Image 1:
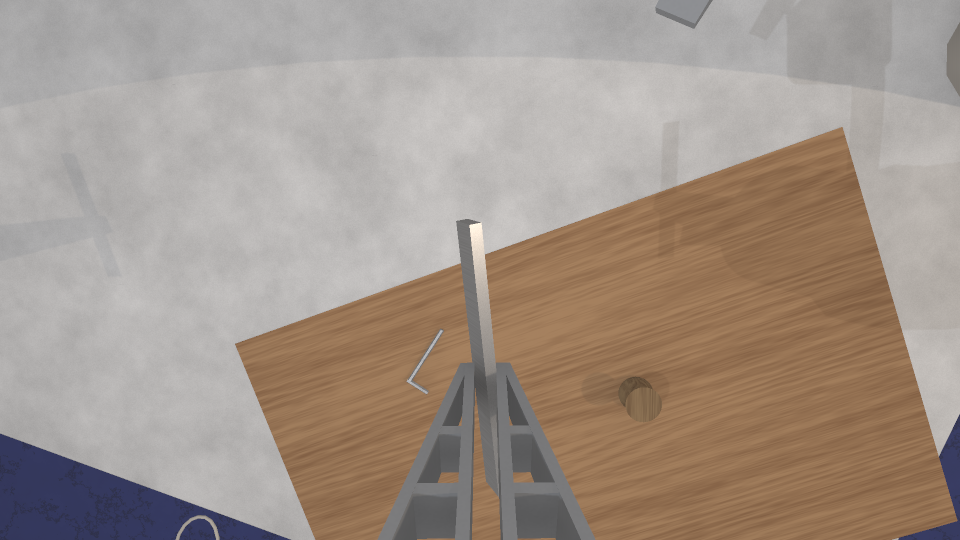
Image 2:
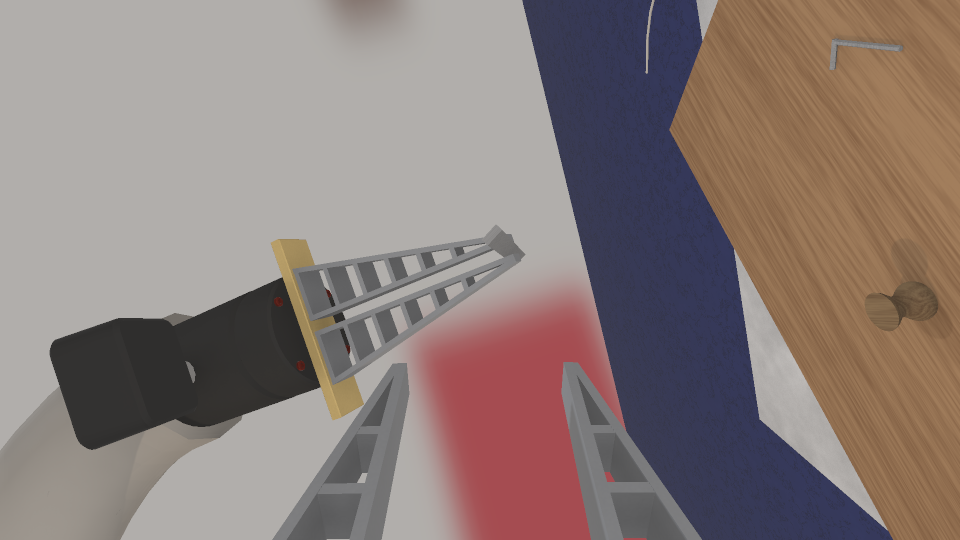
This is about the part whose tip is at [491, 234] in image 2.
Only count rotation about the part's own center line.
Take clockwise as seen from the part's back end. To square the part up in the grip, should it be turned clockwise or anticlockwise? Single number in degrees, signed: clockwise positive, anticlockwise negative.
-27
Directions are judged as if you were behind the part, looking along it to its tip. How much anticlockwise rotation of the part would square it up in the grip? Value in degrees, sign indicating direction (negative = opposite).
27
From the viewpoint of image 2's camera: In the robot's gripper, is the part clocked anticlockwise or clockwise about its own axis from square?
Anticlockwise
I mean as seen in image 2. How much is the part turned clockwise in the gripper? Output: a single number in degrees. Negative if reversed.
-27
